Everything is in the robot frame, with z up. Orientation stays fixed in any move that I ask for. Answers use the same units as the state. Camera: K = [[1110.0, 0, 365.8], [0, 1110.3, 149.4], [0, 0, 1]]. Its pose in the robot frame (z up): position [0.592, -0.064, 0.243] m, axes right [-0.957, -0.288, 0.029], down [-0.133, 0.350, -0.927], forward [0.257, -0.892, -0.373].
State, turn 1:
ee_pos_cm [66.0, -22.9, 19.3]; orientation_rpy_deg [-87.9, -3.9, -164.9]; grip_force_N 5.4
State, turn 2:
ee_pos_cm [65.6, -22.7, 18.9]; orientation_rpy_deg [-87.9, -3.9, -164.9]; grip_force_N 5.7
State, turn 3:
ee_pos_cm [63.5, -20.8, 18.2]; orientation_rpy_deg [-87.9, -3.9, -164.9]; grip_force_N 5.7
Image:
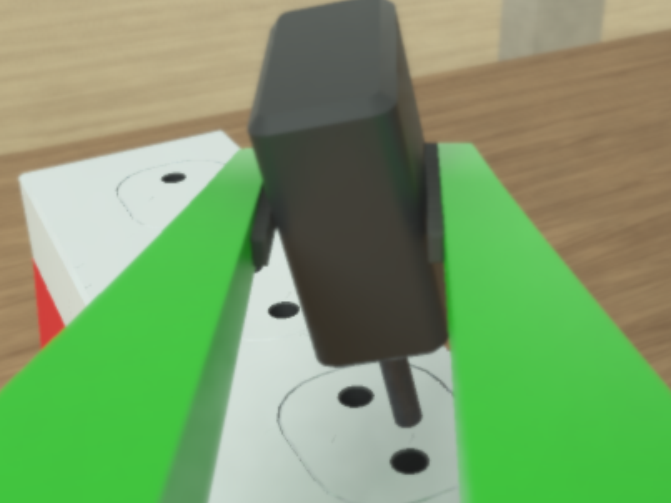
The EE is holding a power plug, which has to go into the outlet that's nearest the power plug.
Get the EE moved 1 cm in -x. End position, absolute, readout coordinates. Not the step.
[62.5, -20.8, 18.2]
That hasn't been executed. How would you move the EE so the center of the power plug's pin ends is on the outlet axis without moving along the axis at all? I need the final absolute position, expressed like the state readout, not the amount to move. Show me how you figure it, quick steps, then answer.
Now at [63.5, -20.8, 18.2]
Move by [0.4, 0.2, 0.0]
x: 63.5 + 0.4 = 63.9
y: -20.8 + 0.2 = -20.6
z: 18.2 + 0.0 = 18.2
So: [63.9, -20.6, 18.2]
